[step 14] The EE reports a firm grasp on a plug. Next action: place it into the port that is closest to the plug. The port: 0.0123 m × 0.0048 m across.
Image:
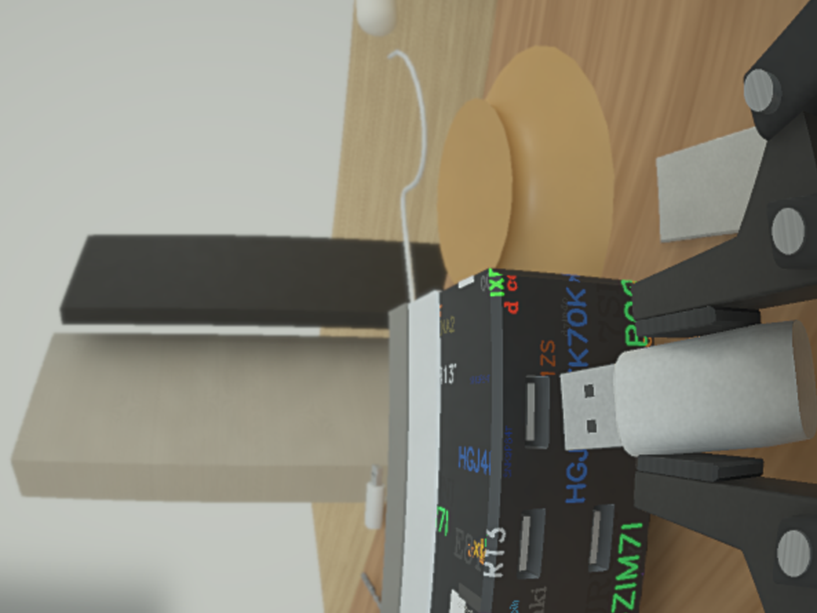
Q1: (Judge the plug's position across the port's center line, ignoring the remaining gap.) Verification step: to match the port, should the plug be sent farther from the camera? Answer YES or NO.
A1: NO
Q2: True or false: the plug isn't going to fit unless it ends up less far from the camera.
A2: True
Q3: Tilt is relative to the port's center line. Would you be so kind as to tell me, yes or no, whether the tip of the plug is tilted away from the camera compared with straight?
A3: No
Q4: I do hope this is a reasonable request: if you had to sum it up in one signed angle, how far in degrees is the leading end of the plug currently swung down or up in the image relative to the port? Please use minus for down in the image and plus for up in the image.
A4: -6.5°
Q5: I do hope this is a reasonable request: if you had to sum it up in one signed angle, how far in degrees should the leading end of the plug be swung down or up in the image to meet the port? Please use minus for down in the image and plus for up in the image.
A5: +6.5°
